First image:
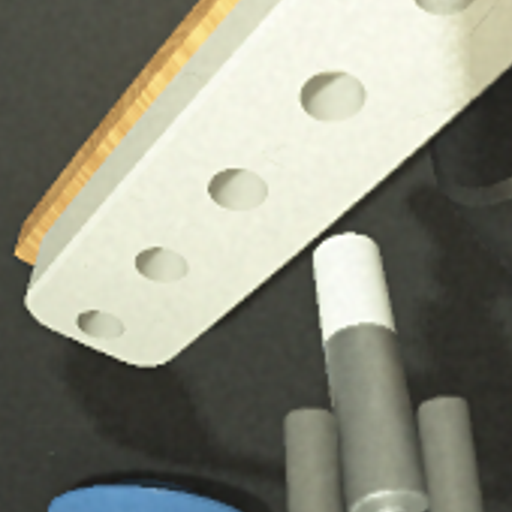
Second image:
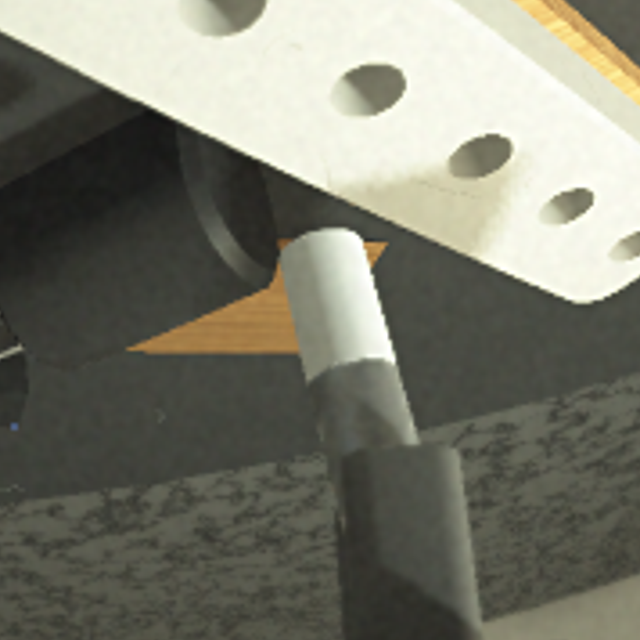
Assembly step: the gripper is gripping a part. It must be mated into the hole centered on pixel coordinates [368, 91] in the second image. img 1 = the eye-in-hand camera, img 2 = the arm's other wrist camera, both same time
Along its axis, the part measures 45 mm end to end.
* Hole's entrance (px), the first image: [332, 97]
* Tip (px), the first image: [346, 254]
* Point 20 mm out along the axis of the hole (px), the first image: [337, 177]
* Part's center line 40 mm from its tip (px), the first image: [384, 483]
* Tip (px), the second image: [320, 249]
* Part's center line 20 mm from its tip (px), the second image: [357, 397]
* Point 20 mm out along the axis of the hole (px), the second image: [405, 202]
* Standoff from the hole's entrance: 25 mm
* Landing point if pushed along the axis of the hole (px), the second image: [283, 102]
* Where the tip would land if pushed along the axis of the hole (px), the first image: [338, 150]
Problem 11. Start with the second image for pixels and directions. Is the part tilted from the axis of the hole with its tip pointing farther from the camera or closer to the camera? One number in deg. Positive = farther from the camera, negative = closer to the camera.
-4
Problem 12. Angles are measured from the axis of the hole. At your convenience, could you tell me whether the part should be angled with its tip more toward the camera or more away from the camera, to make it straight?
Away
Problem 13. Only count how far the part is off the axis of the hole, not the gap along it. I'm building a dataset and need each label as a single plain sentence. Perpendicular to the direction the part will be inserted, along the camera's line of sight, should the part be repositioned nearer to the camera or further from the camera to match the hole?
It should be repositioned further from the camera.
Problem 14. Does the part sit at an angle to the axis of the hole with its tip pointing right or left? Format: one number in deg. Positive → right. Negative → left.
1
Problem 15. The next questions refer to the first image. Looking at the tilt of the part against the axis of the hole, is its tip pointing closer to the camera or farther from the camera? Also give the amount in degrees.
0 deg
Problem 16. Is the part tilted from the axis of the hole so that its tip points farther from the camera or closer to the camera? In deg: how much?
0 deg
